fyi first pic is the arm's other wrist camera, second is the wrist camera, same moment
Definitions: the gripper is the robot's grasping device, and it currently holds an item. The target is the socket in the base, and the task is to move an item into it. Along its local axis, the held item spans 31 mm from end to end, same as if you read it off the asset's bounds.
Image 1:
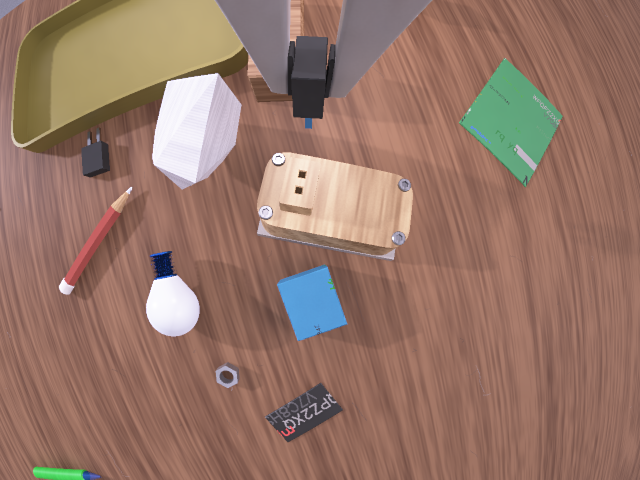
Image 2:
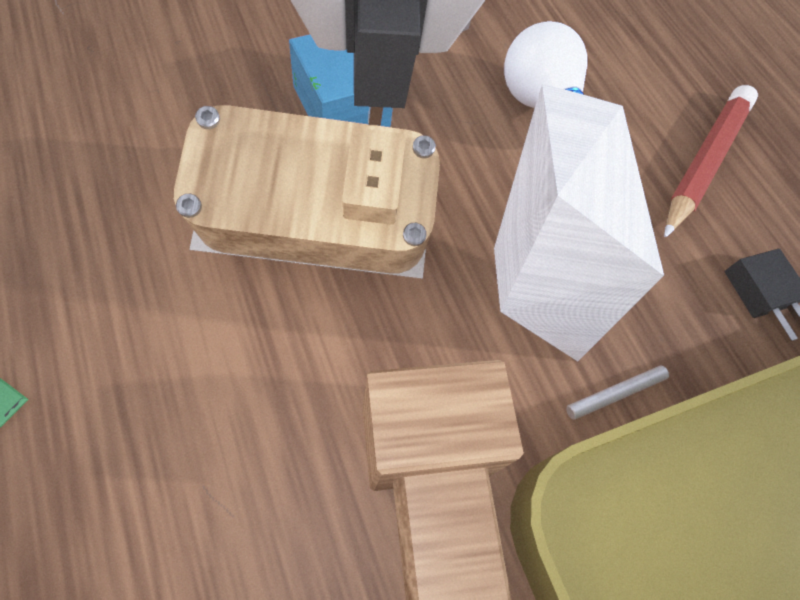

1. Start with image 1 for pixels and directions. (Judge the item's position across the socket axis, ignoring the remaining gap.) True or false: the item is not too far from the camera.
False
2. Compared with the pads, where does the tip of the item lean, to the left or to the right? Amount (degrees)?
2 deg right
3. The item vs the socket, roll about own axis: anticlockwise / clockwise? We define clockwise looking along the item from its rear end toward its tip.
Anticlockwise
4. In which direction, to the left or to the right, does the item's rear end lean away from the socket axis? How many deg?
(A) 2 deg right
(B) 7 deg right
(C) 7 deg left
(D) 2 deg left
D
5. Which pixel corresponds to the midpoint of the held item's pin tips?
(309, 116)
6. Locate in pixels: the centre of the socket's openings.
(300, 182)
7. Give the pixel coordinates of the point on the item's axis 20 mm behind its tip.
(309, 80)
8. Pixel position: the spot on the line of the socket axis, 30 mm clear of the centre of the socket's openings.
(302, 152)
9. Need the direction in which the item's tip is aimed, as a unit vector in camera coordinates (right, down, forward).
[-0.04, 0.22, 0.97]
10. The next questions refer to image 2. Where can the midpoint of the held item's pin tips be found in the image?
(374, 102)
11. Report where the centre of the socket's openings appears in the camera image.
(374, 167)
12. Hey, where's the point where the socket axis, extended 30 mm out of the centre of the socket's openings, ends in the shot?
(378, 106)
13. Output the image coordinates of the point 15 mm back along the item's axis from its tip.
(380, 52)
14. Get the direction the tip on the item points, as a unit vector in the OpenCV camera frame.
[-0.11, 0.23, 0.97]
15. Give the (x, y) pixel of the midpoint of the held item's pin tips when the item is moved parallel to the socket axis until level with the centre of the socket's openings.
(369, 193)
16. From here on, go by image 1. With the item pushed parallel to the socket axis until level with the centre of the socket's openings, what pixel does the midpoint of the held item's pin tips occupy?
(304, 166)
